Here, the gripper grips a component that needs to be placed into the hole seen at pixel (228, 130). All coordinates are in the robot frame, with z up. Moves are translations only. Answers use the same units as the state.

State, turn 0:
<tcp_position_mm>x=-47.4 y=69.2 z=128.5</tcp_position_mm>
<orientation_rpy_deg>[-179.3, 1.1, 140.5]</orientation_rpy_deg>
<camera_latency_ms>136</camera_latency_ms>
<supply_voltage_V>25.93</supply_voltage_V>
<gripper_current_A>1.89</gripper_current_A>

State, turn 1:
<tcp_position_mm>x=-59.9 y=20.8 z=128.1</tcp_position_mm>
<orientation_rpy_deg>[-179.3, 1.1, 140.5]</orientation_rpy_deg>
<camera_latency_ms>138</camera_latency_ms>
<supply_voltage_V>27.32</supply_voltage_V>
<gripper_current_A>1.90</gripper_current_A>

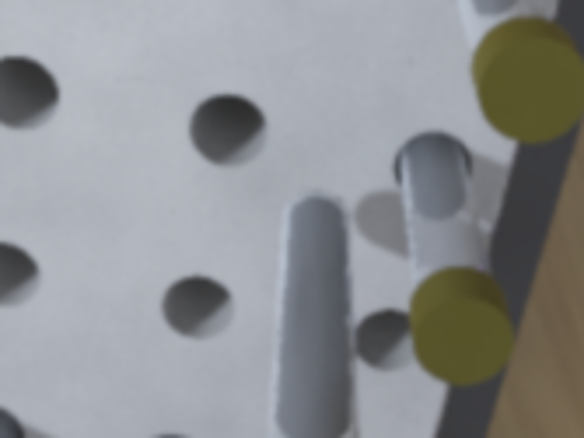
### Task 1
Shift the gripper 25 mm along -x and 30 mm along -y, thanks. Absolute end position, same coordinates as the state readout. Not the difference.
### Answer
x=-84.9 y=-9.2 z=128.1
